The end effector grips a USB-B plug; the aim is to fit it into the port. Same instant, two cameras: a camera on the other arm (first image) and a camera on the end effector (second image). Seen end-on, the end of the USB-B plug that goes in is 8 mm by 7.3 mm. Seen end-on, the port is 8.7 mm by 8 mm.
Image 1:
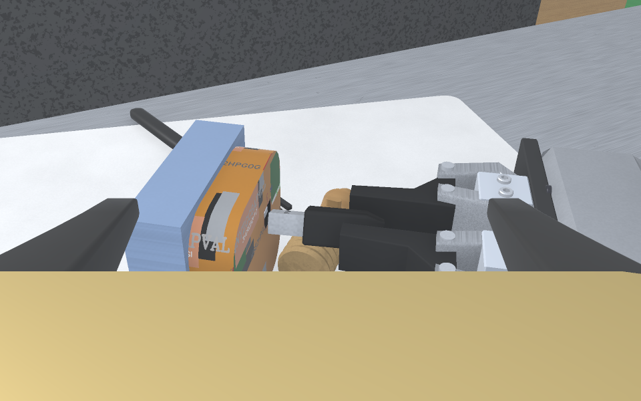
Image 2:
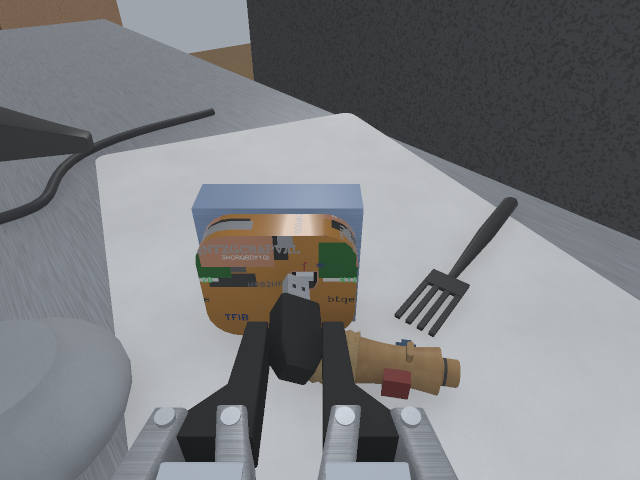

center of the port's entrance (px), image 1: (267, 214)
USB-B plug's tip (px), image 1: (269, 221)
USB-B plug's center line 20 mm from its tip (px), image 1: (329, 226)
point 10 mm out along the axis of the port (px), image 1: (296, 218)
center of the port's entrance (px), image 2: (304, 280)
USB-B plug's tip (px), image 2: (293, 283)
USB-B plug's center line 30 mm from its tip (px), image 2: (295, 352)
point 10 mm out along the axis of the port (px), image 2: (303, 300)
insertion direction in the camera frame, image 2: [0.00, -0.60, 0.80]
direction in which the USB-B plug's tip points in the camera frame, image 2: [-0.07, -0.60, 0.80]
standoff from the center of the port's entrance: 1.7 mm
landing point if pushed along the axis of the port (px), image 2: (294, 280)
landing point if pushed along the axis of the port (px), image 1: (264, 220)

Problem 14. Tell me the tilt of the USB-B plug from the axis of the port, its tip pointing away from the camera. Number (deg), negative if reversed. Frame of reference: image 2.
0

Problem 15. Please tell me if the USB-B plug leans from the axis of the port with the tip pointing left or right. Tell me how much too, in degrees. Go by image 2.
left, 4°

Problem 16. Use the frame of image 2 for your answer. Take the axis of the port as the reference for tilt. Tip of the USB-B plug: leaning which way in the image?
Left

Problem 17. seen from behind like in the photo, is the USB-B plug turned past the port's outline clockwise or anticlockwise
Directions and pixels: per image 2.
clockwise

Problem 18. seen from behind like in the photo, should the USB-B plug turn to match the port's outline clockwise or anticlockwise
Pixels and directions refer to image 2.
anticlockwise

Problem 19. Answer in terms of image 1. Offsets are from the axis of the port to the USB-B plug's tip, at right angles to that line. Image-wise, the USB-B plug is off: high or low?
Low
